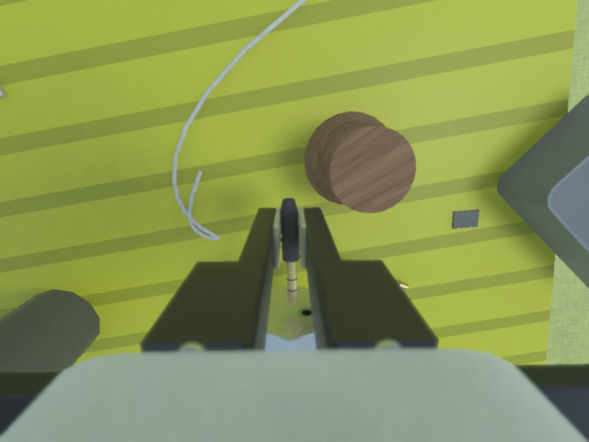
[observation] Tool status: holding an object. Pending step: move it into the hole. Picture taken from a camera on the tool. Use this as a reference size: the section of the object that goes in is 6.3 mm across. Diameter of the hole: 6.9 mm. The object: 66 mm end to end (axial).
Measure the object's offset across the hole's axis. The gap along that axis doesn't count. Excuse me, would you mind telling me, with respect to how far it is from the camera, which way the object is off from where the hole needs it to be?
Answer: Too far from the camera

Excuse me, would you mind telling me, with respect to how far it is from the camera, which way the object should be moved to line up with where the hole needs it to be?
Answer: Nearer the camera

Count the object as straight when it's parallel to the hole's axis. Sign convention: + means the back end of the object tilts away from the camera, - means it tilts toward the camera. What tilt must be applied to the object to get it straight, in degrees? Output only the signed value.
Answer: +2

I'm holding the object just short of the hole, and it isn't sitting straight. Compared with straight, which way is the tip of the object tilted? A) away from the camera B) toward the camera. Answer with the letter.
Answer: A

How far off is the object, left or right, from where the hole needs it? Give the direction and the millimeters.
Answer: 8.7 mm left

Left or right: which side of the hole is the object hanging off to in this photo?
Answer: left

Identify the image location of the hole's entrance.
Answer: [306, 312]

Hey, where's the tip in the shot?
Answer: [292, 301]

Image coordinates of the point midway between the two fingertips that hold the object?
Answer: [289, 224]

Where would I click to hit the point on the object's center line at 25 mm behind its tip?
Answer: [291, 265]

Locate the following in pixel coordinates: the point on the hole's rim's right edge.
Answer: [312, 312]

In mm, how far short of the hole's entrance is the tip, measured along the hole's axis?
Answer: 6.7 mm

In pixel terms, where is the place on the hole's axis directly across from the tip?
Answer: [306, 303]

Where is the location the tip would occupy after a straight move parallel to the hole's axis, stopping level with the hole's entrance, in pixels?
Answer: [292, 310]
